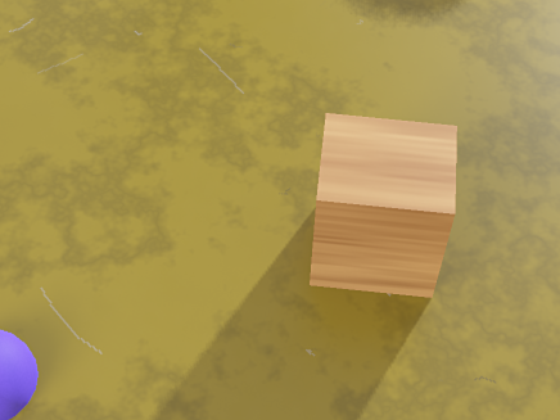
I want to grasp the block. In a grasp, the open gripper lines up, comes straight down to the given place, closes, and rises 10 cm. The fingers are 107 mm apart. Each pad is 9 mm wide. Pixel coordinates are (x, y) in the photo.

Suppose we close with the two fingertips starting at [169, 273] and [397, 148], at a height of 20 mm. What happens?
A finger catches its edge, and pushes it aside.
